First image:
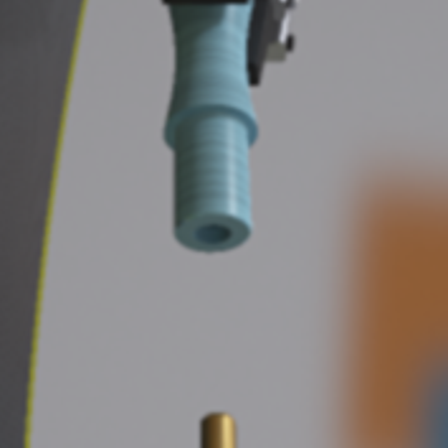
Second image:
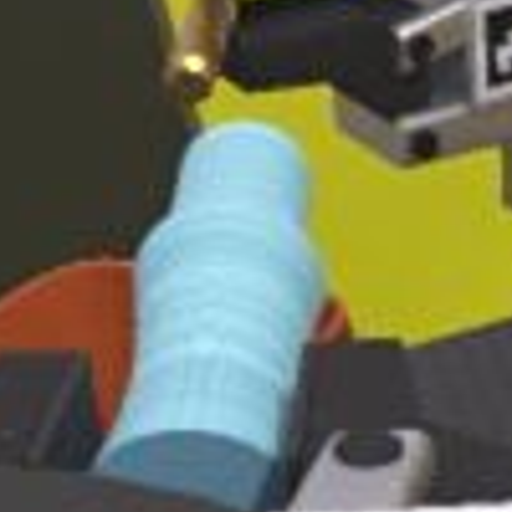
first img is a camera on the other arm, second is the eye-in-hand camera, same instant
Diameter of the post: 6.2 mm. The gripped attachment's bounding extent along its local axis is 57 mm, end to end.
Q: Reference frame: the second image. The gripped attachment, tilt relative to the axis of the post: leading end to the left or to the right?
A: Left

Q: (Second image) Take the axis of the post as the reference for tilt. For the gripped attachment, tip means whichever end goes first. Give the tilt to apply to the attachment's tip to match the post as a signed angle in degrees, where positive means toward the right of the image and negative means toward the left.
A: +2°

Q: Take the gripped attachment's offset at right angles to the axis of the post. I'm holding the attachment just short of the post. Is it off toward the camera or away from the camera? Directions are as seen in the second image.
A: It's off toward the camera.

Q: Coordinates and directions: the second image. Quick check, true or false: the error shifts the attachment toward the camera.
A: True

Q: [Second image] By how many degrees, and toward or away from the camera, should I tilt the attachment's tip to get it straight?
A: 2 degrees, away from the camera.

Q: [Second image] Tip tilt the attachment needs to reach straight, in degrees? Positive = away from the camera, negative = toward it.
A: +2°

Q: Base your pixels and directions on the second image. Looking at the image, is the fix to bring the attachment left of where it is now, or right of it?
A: The fix is to bring it left.
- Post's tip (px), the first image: x=217, y=416
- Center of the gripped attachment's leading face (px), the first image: x=212, y=234
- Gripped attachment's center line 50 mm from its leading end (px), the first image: x=209, y=25
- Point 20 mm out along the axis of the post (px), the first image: x=218, y=308
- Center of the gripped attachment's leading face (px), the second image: x=245, y=179
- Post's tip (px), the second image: x=188, y=83
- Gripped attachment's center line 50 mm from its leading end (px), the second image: x=203, y=468
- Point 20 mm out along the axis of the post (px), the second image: x=166, y=149
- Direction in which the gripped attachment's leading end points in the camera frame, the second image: [-0.07, -0.36, 0.93]
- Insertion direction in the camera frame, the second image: [-0.06, -0.32, 0.95]
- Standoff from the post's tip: 29.5 mm
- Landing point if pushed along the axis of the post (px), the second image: x=267, y=77
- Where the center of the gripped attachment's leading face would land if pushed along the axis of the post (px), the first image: x=210, y=396
